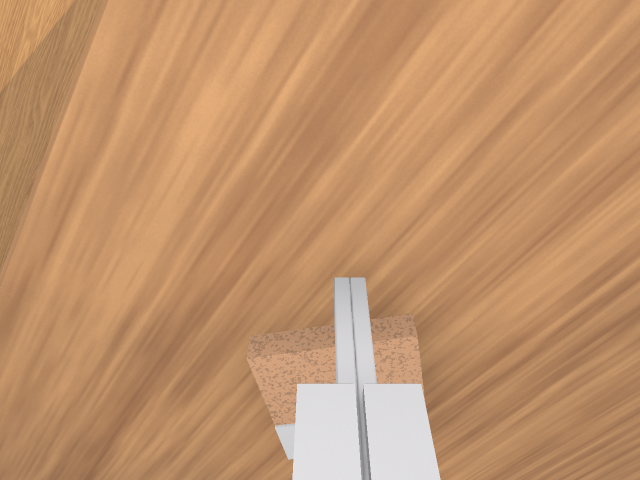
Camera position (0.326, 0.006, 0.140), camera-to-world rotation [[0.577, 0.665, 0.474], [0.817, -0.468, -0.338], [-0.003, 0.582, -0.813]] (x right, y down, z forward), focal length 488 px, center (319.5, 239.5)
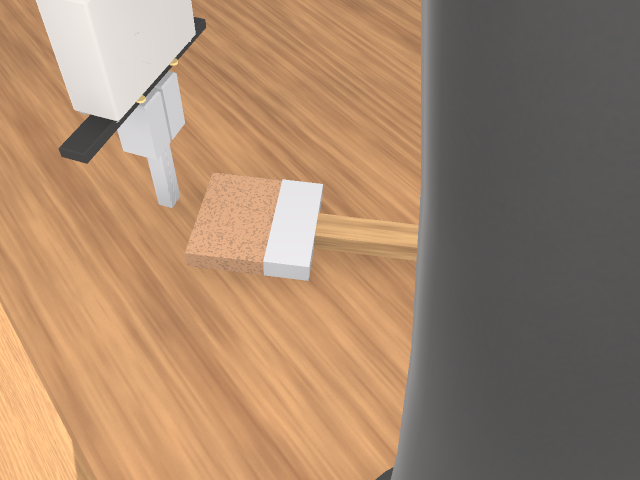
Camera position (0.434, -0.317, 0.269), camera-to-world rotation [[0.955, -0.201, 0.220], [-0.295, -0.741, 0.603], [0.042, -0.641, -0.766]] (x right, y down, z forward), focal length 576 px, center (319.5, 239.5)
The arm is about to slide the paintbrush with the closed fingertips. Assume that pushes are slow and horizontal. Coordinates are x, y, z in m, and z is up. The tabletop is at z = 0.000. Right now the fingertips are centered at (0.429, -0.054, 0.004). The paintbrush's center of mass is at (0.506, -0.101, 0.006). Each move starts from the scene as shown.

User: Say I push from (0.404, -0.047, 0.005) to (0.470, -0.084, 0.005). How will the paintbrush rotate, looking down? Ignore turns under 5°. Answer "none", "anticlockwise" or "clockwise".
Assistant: none

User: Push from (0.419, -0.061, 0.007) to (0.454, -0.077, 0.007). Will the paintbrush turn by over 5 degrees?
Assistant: No.

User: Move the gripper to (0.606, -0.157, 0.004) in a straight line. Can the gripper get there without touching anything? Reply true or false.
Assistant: false

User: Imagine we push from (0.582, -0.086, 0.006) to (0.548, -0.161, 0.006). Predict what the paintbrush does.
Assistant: It slides, and turns clockwise by about 30° (seen from above).

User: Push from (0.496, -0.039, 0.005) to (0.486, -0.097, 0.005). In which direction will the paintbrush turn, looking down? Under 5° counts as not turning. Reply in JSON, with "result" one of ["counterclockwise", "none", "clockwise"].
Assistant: {"result": "counterclockwise"}

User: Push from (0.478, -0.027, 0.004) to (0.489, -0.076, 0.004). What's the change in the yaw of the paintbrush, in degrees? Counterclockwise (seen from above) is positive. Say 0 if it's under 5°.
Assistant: 9

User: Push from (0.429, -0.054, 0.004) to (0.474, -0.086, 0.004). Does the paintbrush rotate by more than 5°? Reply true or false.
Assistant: false

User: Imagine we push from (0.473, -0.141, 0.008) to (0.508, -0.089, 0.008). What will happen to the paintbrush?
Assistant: It slides, and turns clockwise by about 15° (seen from above).

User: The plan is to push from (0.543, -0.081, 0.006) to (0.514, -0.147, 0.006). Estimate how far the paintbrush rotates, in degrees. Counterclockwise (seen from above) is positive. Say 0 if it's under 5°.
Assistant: -37
